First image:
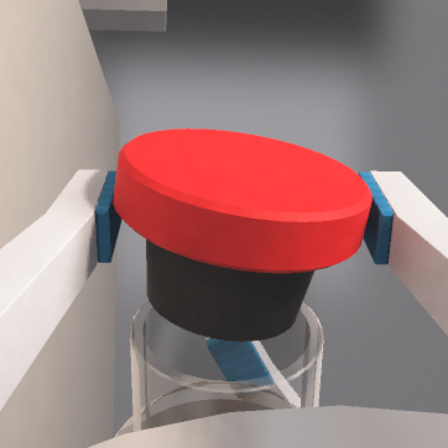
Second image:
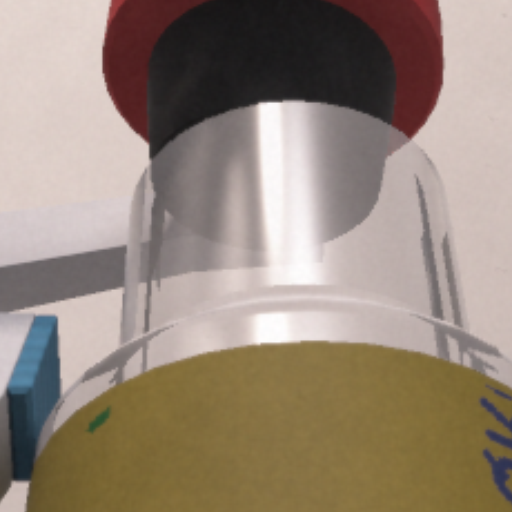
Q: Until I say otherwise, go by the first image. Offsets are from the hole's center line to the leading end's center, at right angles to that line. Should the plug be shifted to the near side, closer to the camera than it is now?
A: No

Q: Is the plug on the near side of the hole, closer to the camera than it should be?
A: Yes

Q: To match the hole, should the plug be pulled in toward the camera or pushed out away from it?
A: Pushed out

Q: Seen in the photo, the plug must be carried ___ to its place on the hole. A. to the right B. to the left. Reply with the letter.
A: A

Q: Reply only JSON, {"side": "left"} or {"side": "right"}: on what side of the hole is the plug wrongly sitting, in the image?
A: {"side": "left"}

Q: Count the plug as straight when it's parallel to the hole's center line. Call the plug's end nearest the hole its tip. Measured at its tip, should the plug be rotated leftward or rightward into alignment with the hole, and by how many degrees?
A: Rightward, 8°

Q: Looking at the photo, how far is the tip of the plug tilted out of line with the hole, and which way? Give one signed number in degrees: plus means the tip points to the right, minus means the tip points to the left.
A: -8°

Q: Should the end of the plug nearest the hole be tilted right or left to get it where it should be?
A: right

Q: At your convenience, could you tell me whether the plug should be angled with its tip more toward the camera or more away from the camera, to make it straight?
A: Away
